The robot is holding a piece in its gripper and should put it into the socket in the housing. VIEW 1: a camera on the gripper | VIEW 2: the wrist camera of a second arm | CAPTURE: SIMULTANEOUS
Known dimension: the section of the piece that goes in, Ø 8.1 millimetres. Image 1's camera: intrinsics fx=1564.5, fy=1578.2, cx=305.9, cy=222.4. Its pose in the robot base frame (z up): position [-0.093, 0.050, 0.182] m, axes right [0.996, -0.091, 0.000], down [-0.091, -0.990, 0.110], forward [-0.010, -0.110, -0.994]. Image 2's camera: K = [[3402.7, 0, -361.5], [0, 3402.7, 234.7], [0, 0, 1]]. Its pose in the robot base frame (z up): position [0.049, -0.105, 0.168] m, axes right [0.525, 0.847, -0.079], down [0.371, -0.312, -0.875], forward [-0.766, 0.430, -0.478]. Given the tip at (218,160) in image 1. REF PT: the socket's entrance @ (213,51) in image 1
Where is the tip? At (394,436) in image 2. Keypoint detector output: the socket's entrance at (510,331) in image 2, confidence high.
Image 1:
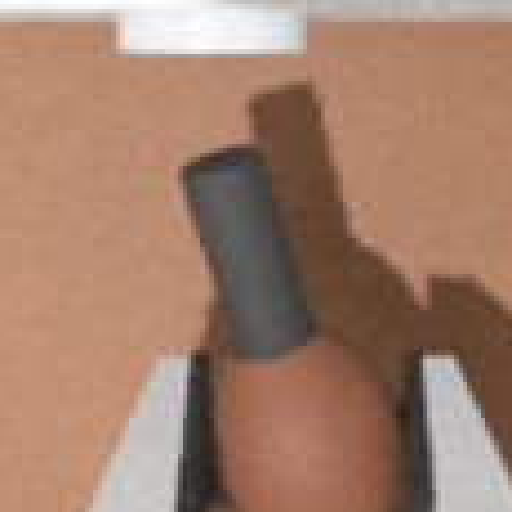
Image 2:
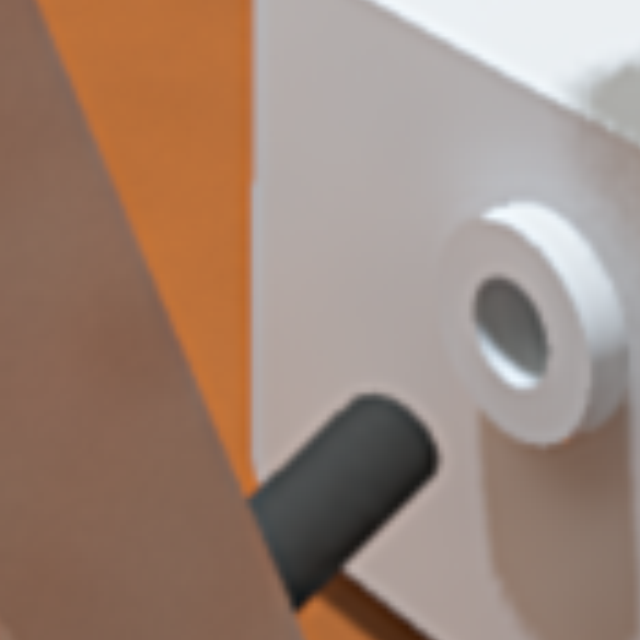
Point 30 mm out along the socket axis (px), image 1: (215,382)
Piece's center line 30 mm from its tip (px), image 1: (306,439)
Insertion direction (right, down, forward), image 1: [0.00, -0.99, -0.11]
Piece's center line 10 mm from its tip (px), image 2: (309,519)
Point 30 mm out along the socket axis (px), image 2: (158,457)
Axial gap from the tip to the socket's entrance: 10 mm
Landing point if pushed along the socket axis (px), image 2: (508,394)
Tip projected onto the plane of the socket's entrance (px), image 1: (217,51)
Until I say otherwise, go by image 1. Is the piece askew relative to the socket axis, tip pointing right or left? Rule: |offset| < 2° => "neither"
Left
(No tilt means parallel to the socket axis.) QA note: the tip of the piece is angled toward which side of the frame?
Left
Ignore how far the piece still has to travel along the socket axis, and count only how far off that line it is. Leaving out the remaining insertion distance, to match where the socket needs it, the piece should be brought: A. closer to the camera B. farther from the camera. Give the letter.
A
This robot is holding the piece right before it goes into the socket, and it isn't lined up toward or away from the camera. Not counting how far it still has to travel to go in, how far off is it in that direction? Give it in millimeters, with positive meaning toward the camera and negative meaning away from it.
-5 mm
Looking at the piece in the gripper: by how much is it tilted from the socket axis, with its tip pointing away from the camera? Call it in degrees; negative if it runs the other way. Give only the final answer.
-12
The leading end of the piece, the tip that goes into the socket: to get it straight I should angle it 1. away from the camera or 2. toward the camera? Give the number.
1
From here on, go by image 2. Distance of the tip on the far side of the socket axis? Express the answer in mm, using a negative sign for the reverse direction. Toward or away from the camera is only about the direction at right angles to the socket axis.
+3
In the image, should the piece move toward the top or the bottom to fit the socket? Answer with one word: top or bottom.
top
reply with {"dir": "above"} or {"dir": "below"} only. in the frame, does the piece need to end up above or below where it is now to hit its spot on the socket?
{"dir": "above"}
